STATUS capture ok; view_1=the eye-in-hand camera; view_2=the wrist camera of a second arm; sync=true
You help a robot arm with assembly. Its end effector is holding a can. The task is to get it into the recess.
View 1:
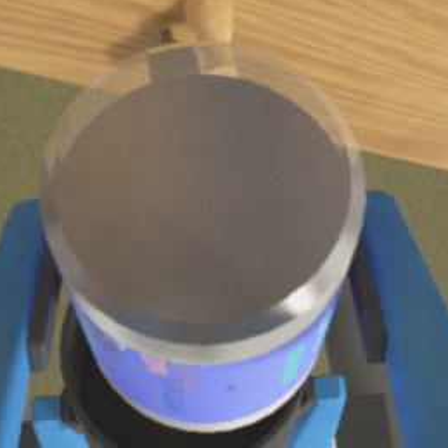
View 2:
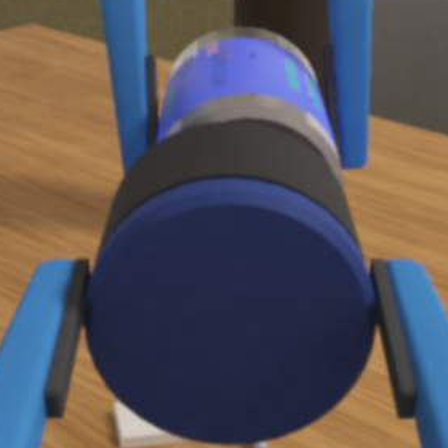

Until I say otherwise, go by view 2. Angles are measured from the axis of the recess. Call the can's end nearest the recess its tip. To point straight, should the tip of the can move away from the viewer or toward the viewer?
toward
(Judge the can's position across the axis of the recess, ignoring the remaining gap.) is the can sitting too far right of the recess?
yes
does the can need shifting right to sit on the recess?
no
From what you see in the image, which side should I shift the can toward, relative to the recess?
The left
